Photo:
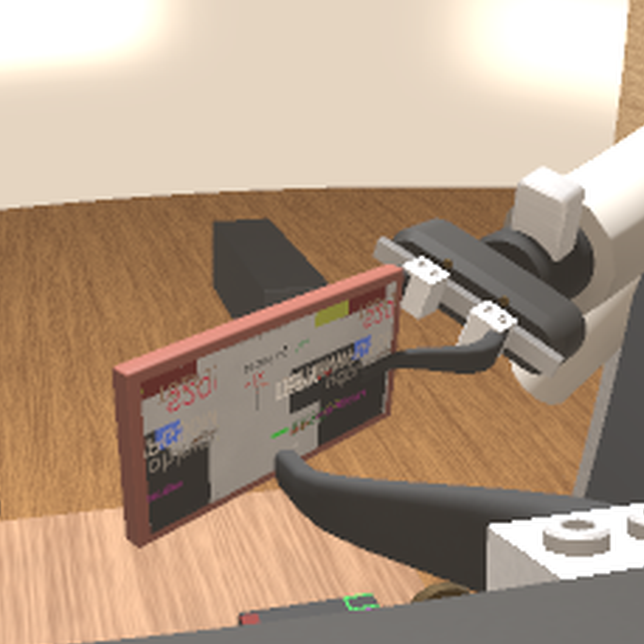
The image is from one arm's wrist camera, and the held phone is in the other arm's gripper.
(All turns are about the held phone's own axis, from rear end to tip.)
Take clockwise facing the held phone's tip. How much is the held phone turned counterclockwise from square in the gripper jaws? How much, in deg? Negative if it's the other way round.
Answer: 16
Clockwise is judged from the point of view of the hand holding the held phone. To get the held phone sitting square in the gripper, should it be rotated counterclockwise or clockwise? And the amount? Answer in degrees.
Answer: Counterclockwise, 16 deg
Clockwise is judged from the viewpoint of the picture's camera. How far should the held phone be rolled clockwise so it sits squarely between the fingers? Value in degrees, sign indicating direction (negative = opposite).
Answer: 16
